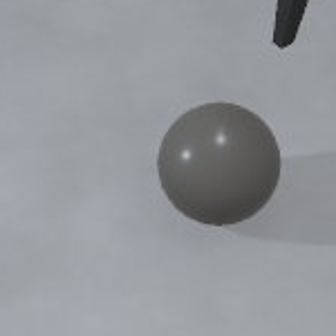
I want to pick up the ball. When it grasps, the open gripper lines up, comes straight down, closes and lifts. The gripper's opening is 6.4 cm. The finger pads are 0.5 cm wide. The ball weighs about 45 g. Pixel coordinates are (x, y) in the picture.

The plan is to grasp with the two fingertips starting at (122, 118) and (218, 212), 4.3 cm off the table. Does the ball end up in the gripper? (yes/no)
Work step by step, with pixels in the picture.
Way in: clear.
Between the pads: nothing. They close 0.6 cm to the side of it.
Answer: no
